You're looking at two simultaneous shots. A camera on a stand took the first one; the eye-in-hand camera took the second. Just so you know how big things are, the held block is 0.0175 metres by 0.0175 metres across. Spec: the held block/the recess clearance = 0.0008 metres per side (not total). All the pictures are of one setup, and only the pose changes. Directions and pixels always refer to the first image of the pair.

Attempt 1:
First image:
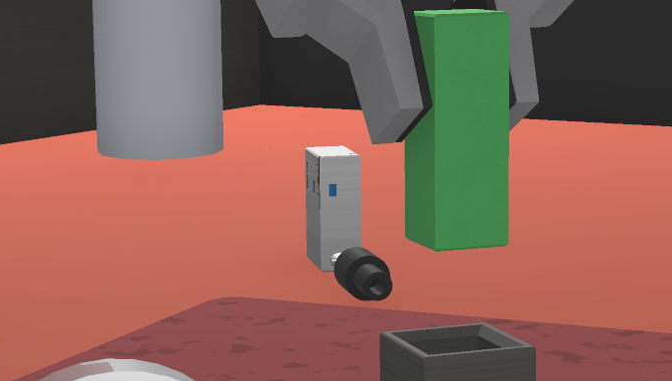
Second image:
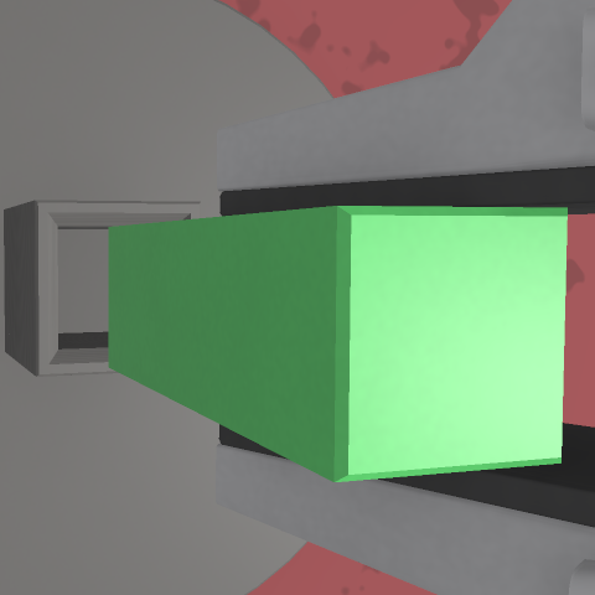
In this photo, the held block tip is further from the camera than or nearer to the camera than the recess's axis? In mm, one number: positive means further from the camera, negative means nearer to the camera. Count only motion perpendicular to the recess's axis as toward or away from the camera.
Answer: 0

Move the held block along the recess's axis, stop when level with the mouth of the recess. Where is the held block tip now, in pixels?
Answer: [456, 339]

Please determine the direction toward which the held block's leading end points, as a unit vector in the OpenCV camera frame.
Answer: [0.02, 0.98, 0.17]

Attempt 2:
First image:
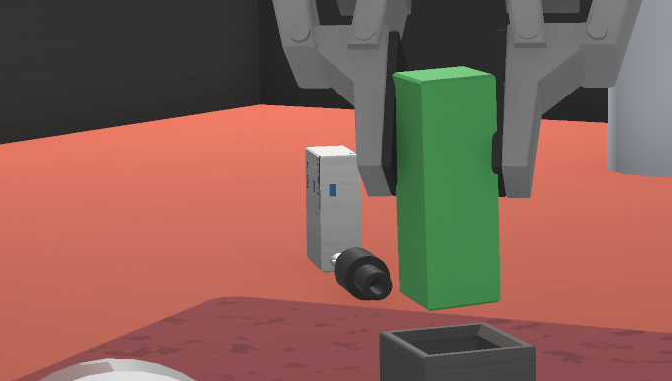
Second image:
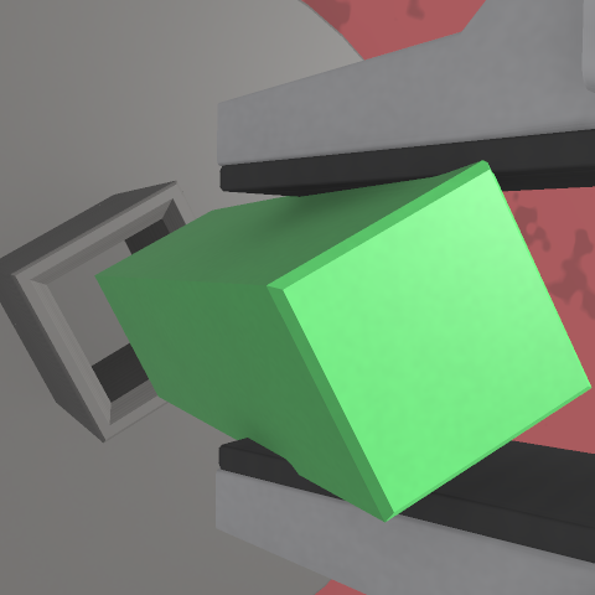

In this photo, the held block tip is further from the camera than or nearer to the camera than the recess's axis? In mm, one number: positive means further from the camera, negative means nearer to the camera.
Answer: 3

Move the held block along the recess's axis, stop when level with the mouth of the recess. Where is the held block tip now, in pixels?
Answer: [449, 336]

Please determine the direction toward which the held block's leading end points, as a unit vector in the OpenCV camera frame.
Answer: [0.05, 0.97, 0.22]

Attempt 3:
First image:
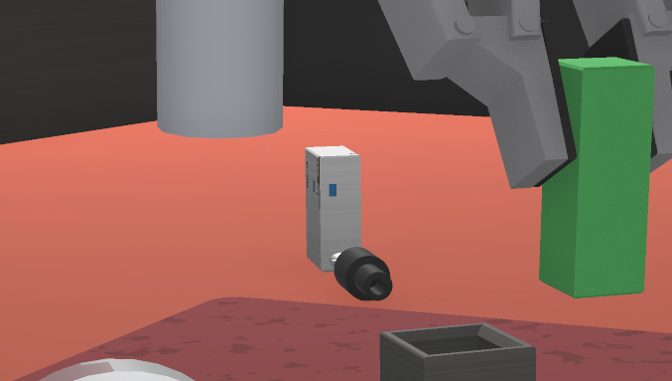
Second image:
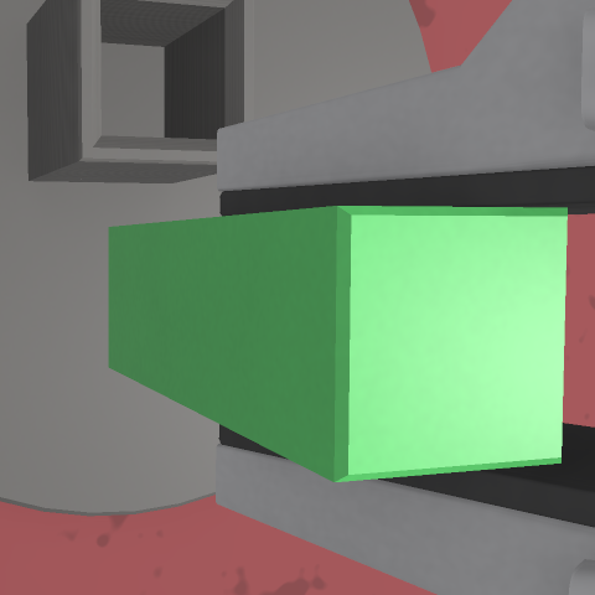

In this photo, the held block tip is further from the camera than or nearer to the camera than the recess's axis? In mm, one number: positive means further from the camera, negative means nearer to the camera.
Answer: 10

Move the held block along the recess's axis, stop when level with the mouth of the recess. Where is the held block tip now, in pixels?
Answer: [590, 331]

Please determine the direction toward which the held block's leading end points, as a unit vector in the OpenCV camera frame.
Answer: [0.00, 0.98, 0.21]

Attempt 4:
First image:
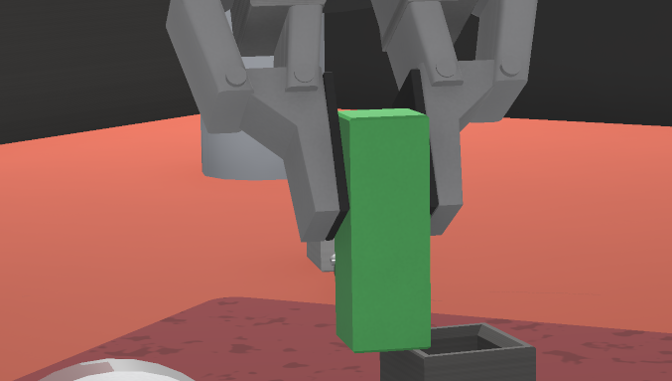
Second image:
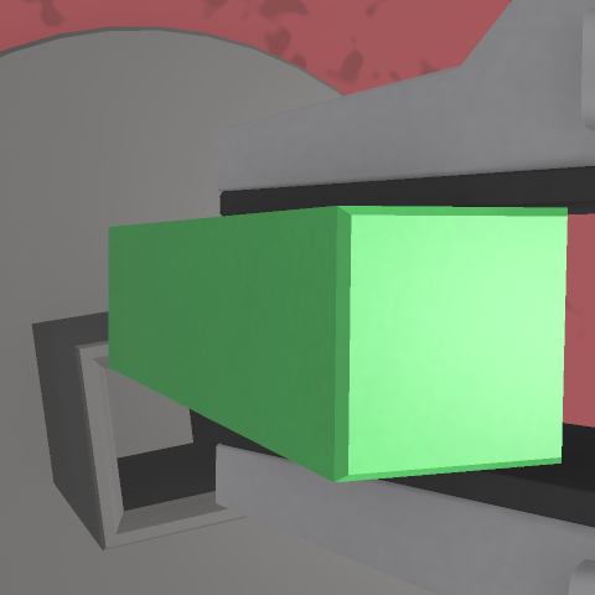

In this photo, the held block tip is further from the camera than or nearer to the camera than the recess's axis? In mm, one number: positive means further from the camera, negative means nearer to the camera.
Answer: -7

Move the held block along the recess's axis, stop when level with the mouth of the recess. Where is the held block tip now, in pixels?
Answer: [382, 346]

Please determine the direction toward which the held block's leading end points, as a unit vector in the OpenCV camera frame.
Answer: [0.02, 0.99, 0.17]
